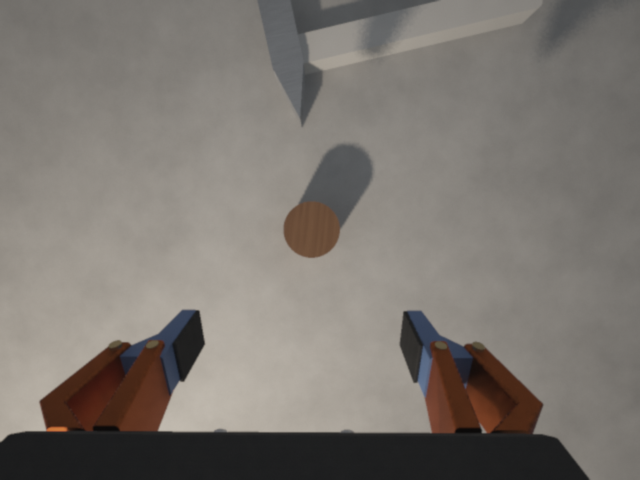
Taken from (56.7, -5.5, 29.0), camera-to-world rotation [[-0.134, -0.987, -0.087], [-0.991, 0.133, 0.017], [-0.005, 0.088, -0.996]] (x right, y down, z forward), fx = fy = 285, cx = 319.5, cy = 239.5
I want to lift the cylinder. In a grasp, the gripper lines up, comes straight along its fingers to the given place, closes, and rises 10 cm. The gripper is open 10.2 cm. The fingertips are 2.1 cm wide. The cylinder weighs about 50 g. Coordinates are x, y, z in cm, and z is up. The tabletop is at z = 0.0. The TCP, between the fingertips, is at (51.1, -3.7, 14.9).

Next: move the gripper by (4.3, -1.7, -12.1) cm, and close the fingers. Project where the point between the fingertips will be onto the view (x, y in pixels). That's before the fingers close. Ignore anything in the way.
(322, 229)

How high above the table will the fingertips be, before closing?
2.8 cm

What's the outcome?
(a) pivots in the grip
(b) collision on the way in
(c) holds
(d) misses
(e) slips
c
